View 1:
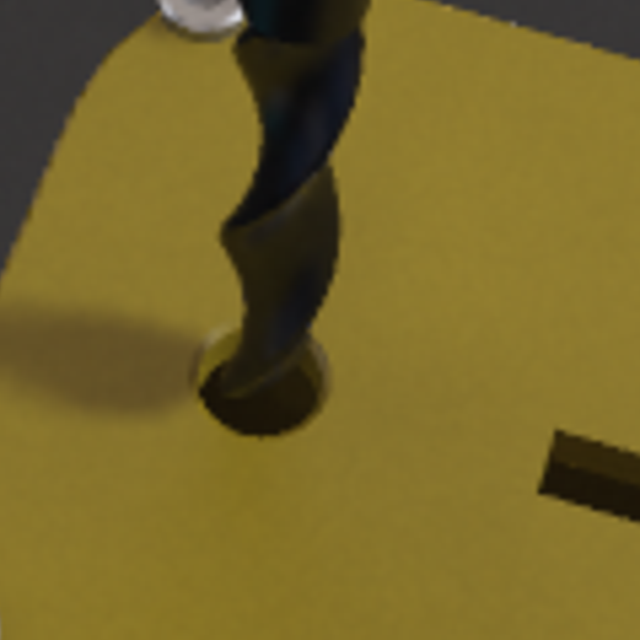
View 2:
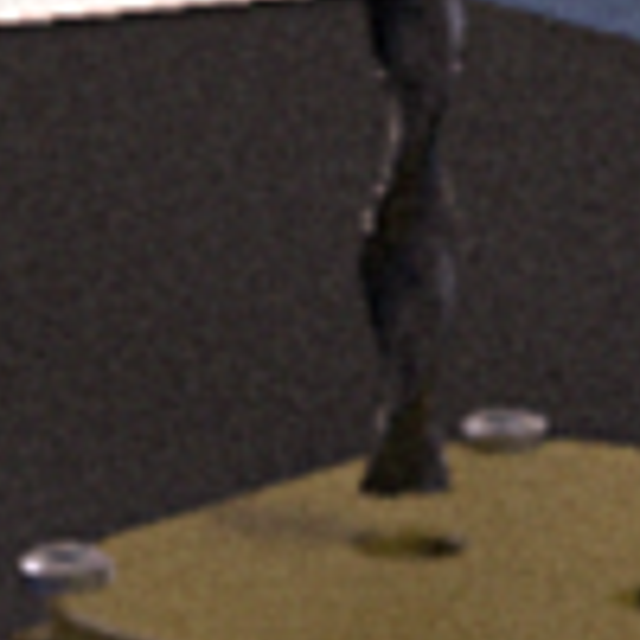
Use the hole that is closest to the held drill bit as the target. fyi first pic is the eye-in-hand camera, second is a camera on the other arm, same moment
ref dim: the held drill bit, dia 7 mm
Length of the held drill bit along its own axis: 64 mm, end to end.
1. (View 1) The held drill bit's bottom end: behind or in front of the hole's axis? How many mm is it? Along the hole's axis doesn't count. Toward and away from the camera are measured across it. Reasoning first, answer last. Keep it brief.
View 1: lower end at (265, 359), hole at (260, 376)
View 2: lower end at (404, 492), hole at (409, 543)
Let g be the gap along the axis, d the offset away from view 1's camera, and s the offset to the right in view 1
s ≈ 0.2 mm
In view 1 it looks 1.0 mm out along the axis: 0.47 g + 0.88 d = 1.0
In view 2 it looks 3.5 mm out along the axis: 0.96 g + 0.25 d - 0.13 s = 3.5
Solving: g = 3.9 mm, d = -1.0 mm
So: 1.0 mm in front

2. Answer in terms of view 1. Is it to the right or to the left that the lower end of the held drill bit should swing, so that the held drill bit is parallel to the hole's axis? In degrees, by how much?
0°

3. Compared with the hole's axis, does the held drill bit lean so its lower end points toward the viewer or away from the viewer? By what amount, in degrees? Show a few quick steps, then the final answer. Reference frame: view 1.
If it were straight, the held drill bit would be seen about 29° from end-on
It's seen about 32° from end-on
Its rear end leans 32 - 29 = 3° away from the viewer, so its lower end points toward the viewer
So: 3° toward
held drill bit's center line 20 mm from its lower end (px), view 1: (285, 168)
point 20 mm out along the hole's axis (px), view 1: (276, 205)
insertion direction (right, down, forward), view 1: [-0.11, 0.60, 0.79]
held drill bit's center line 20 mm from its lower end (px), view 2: (412, 201)
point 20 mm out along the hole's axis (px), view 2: (408, 259)
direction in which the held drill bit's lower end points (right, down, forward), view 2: [-0.01, 0.96, 0.27]
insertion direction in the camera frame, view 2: [0.03, 0.95, 0.31]
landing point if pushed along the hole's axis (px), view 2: (405, 547)
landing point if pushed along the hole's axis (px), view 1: (262, 391)
